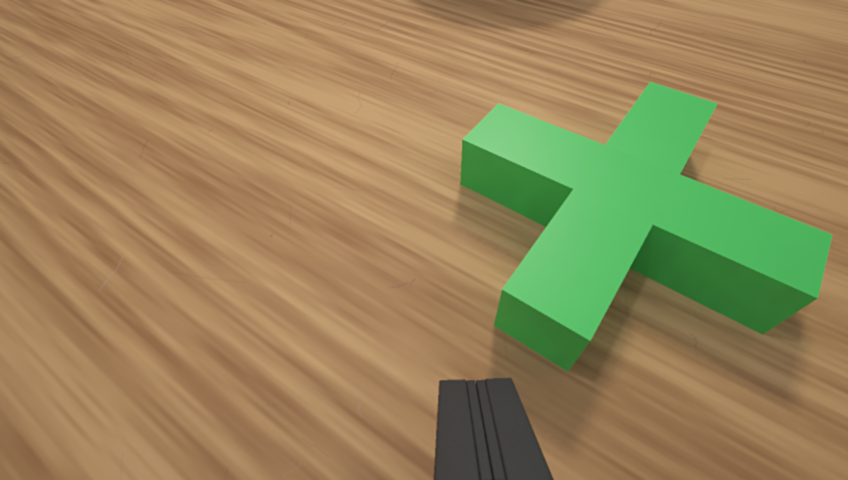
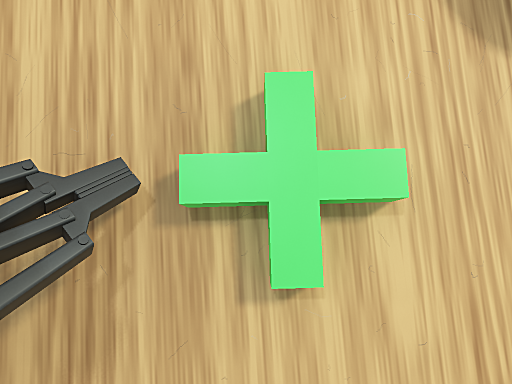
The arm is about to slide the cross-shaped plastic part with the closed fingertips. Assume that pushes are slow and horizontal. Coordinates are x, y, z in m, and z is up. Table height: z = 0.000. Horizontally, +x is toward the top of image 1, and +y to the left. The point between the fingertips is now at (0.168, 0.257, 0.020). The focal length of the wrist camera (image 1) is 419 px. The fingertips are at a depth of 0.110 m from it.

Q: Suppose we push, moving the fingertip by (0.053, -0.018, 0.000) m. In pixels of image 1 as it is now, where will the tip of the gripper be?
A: (516, 235)

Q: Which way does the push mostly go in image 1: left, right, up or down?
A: up

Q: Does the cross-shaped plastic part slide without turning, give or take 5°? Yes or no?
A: No

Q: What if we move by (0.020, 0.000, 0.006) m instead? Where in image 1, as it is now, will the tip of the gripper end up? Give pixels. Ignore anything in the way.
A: (471, 318)

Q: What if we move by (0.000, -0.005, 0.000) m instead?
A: (494, 398)
